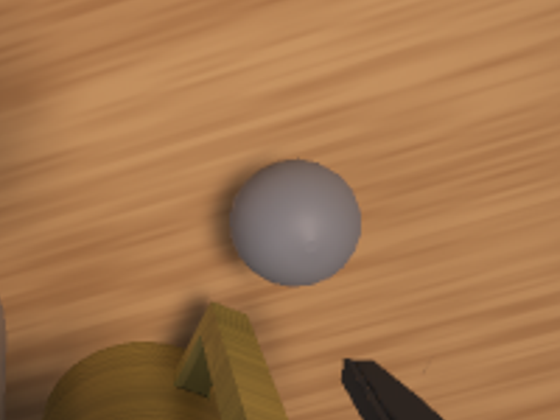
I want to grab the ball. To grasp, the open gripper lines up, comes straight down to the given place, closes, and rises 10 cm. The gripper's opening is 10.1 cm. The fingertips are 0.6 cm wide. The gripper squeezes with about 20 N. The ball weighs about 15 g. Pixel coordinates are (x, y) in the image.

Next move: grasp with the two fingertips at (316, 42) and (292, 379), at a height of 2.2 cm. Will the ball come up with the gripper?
Yes
